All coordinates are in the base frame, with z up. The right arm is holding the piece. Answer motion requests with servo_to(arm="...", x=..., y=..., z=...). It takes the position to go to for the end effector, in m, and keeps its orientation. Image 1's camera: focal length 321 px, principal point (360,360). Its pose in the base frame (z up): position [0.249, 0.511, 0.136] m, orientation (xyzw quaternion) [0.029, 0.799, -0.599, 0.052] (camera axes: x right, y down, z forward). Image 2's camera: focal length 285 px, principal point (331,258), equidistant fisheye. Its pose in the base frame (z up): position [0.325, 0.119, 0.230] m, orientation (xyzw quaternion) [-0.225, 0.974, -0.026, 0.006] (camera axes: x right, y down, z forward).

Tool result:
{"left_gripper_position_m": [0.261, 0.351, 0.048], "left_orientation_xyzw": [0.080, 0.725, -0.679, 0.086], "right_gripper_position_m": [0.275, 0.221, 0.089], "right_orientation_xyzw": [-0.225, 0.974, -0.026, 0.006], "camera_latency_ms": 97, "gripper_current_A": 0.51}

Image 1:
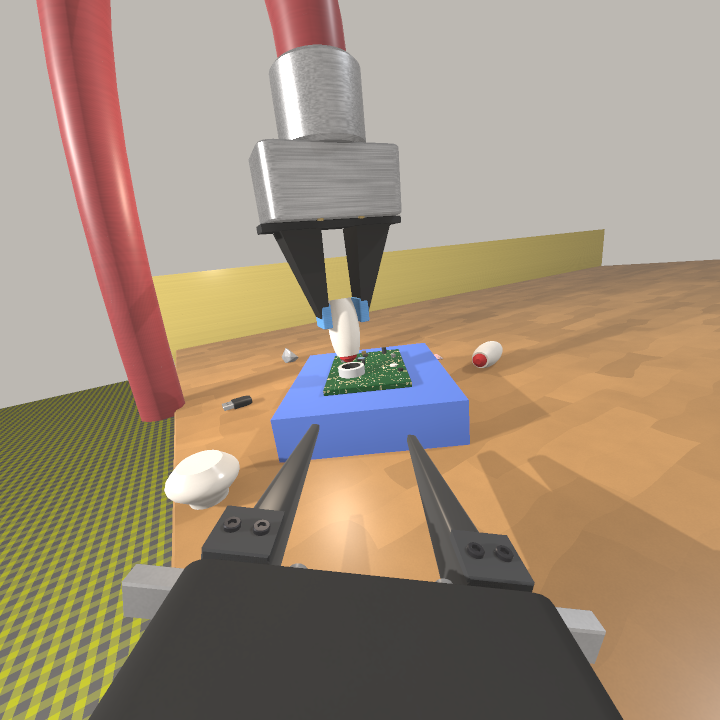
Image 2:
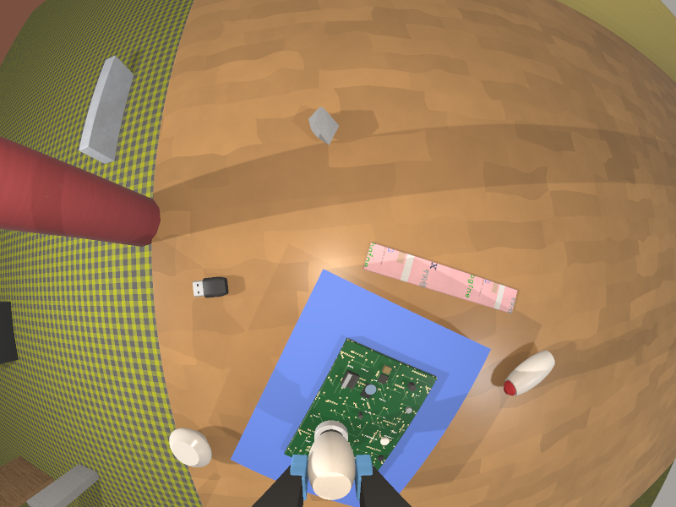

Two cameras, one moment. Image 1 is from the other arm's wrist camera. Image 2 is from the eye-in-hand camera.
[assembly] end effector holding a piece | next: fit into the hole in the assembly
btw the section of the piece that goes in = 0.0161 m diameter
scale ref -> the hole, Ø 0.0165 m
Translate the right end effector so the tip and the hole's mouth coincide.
servo_to(arm="right", x=0.274, y=0.223, z=0.085)
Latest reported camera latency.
97 ms
